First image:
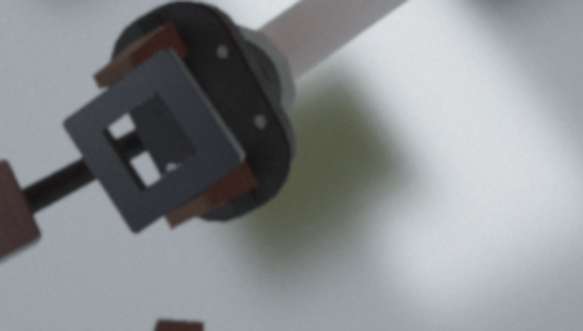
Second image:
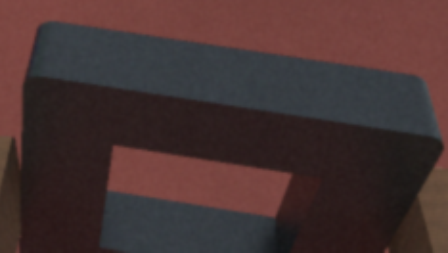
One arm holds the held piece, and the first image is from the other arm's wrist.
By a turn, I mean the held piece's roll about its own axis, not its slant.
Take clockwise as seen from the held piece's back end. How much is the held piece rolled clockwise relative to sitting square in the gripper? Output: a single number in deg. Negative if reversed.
+6
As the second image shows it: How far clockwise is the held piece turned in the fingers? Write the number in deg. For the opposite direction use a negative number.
+6
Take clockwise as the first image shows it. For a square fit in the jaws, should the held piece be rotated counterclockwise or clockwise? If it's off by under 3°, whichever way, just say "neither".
Clockwise
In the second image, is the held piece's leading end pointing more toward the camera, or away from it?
Away
